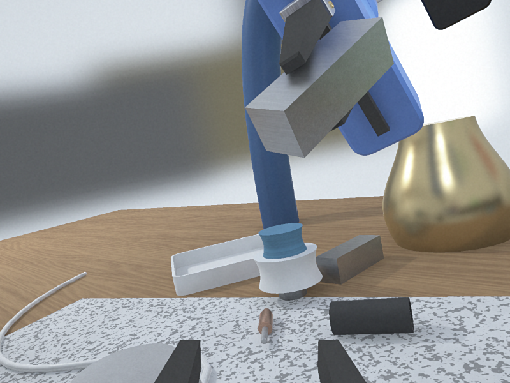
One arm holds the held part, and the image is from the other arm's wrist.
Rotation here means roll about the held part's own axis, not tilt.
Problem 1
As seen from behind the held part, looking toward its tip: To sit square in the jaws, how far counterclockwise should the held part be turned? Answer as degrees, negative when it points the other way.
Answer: -16
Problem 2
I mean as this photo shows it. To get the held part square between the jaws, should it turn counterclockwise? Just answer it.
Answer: yes
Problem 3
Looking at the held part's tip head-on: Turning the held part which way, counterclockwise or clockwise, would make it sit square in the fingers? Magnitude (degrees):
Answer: 16° counterclockwise
